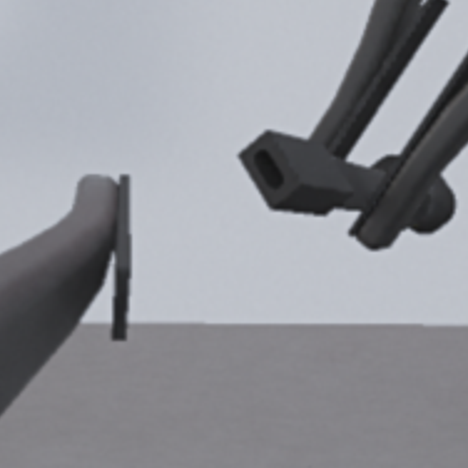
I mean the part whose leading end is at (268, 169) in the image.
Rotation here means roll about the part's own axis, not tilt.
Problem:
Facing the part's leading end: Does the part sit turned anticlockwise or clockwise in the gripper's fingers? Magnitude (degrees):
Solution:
Clockwise, 18.5°
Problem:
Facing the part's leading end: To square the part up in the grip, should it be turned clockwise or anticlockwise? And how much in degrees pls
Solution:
Anticlockwise, 18.5°
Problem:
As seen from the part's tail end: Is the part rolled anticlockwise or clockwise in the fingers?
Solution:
Anticlockwise
